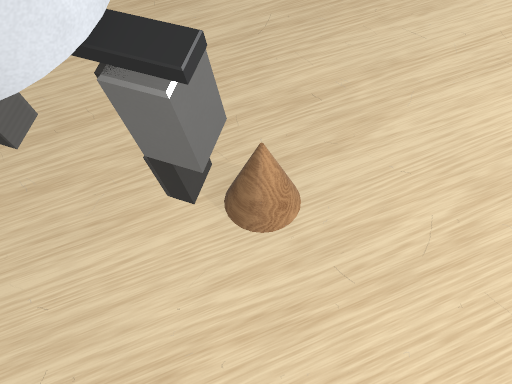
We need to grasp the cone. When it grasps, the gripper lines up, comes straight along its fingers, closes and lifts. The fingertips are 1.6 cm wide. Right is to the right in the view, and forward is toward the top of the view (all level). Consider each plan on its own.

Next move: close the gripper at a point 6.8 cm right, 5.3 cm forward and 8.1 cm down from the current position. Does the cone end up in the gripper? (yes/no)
yes

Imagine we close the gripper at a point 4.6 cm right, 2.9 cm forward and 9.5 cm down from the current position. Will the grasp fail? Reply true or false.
true

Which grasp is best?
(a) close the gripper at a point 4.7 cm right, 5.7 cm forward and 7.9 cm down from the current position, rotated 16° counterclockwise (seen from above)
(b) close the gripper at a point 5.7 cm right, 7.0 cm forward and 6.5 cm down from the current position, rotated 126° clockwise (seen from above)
(a)

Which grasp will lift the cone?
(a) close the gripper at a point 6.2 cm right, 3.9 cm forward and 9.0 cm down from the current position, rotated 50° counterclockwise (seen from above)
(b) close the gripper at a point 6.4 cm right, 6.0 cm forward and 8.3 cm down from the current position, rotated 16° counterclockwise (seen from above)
(b)

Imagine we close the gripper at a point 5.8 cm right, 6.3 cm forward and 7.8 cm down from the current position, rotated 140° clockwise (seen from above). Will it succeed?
Yes.

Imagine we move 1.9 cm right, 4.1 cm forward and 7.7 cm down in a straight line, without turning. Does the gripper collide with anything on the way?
No.

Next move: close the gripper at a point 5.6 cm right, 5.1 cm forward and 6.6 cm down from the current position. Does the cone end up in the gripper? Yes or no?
No

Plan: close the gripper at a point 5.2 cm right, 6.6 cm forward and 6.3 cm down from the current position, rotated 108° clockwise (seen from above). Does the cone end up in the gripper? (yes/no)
no

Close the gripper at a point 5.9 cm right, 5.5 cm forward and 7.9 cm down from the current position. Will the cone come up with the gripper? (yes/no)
yes

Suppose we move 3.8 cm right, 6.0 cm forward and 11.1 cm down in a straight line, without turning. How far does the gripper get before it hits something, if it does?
About 11.2 cm

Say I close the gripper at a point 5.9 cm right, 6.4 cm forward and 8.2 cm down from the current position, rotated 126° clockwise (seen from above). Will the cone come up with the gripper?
Yes.

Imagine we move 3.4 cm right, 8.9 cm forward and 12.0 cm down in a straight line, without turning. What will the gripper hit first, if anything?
The cone
